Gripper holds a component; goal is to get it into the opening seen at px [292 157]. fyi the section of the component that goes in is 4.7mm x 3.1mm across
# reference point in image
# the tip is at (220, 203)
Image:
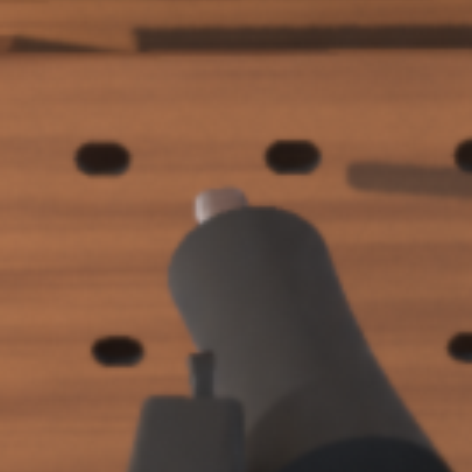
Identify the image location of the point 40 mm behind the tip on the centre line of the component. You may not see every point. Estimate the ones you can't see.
(320, 437)
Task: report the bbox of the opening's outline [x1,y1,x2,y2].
[264, 139, 321, 175]
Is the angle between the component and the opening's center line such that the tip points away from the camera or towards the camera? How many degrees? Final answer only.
Away, 7°
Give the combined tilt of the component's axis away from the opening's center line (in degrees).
13°
